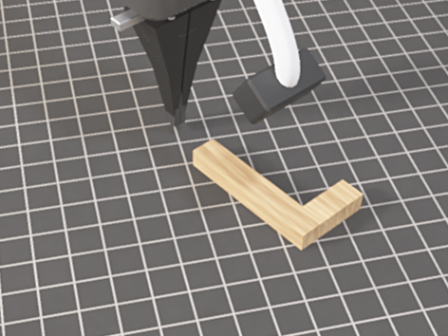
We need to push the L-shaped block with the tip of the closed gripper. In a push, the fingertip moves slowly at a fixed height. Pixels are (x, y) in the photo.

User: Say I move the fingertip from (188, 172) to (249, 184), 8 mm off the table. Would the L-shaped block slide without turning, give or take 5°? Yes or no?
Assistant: No
